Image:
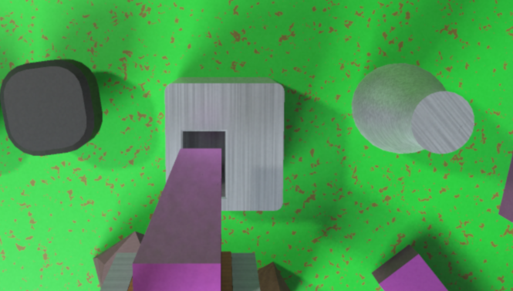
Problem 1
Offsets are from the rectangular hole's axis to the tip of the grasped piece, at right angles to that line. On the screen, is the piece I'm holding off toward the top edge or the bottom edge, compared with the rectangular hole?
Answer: top
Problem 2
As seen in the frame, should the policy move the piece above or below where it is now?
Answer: Below
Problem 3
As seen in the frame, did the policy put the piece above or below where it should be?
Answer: Above
